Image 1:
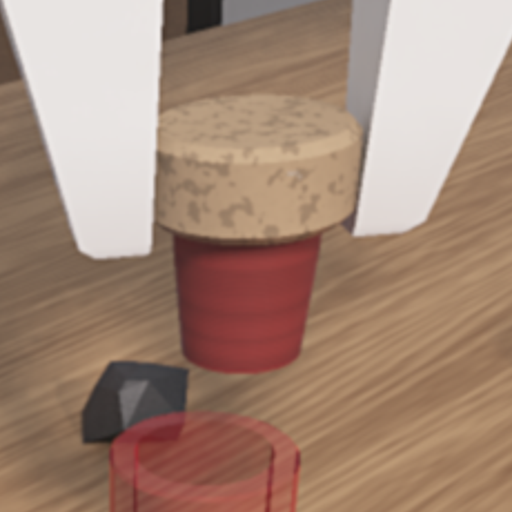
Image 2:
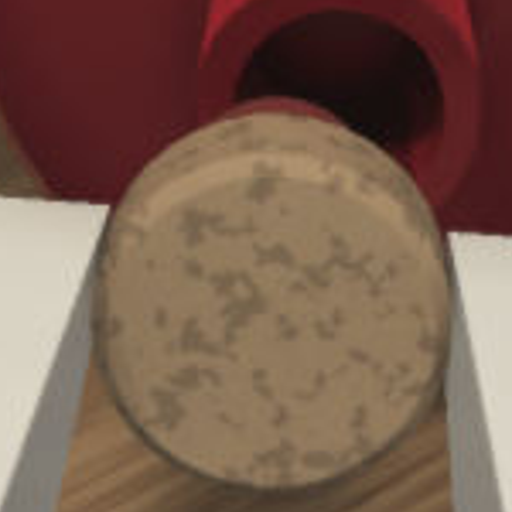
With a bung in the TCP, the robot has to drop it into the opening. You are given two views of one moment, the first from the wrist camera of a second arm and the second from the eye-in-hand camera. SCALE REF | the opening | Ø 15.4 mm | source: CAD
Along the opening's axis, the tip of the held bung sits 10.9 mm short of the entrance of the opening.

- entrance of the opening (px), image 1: x=204, y=451
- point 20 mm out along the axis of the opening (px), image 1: x=212, y=275
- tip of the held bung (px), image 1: x=240, y=349
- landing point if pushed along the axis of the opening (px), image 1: x=234, y=441
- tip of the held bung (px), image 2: x=277, y=187
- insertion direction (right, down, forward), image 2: [0.02, -0.19, 0.98]
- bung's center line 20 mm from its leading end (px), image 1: x=250, y=156

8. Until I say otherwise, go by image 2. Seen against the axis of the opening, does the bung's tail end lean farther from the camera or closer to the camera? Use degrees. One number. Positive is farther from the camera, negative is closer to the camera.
0

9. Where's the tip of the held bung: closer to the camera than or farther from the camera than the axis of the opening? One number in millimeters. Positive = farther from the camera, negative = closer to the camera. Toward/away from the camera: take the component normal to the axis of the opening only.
1.7
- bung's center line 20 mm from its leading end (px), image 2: x=272, y=309
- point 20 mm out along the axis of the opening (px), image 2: x=337, y=216
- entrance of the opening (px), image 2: x=338, y=113
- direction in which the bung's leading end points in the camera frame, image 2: [0.00, -0.18, 0.98]
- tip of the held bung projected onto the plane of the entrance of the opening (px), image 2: x=282, y=132
